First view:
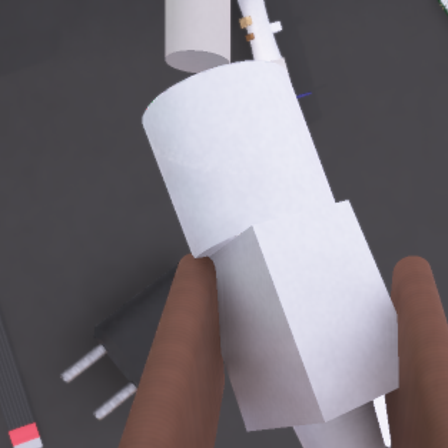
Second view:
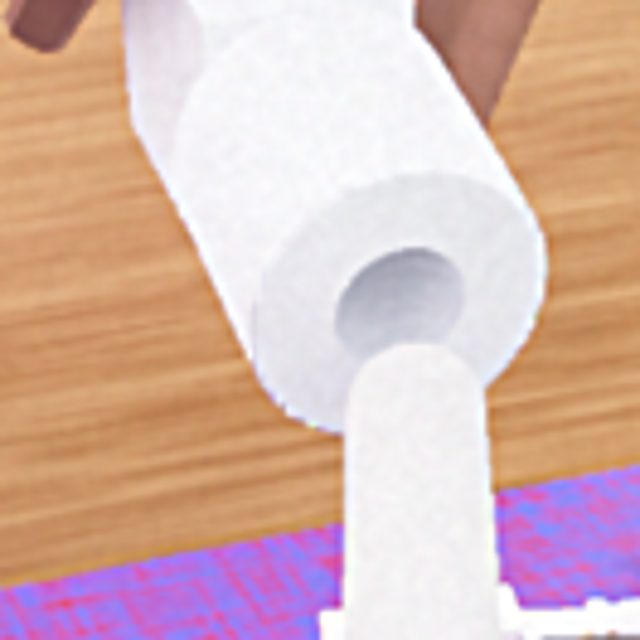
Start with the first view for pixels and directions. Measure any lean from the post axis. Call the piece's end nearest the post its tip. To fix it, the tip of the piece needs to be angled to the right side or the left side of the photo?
It needs to be angled to the right side.

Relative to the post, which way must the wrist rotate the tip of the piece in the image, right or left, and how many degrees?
Right, 21 degrees

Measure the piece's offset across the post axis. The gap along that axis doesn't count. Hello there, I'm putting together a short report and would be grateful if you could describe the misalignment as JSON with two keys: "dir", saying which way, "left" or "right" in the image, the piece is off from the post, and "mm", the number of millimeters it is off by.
{"dir": "right", "mm": 2}

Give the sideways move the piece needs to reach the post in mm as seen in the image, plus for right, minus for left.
-2 mm

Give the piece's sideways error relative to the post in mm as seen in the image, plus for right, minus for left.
+2 mm

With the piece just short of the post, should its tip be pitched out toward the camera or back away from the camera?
Out toward the camera

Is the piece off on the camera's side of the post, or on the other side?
the camera's side

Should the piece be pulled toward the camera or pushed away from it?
pushed

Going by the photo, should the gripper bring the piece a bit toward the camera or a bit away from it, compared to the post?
A bit away from the camera, 3 mm.
